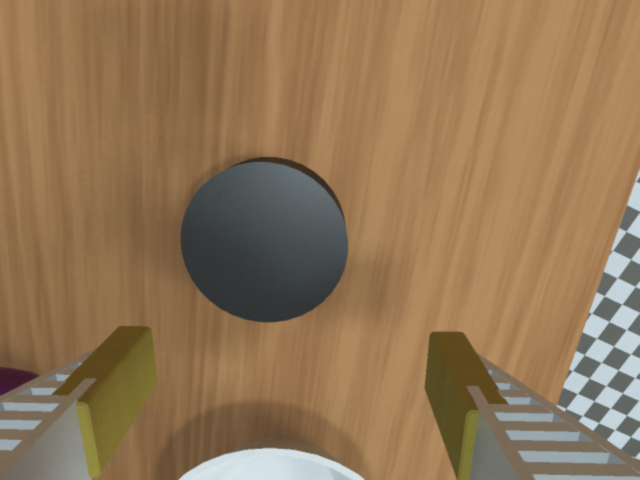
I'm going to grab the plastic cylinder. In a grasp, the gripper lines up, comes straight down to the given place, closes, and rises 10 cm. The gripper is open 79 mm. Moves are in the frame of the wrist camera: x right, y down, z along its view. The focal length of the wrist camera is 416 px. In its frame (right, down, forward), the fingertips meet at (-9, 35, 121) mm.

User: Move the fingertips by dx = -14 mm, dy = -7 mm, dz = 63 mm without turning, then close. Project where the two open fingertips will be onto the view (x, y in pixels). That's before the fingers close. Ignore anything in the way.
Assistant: (179, 300) and (357, 303)

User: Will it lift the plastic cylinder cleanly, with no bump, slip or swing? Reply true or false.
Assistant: false

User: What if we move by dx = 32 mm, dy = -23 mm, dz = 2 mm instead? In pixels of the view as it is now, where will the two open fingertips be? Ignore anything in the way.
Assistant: (266, 277) and (534, 281)

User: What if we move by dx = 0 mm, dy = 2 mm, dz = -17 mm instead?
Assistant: (129, 384) and (443, 390)

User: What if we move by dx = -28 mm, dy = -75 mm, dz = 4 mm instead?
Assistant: (69, 103) and (330, 106)

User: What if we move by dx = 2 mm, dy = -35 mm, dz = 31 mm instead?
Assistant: (195, 237) and (411, 240)

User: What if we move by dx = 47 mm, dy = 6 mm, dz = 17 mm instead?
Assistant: (316, 359) and (555, 363)

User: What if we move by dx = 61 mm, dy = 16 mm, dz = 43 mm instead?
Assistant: (351, 366) and (552, 370)

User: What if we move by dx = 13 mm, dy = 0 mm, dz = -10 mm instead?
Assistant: (188, 366) and (483, 371)

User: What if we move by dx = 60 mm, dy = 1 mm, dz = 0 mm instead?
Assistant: (360, 361) and (633, 366)
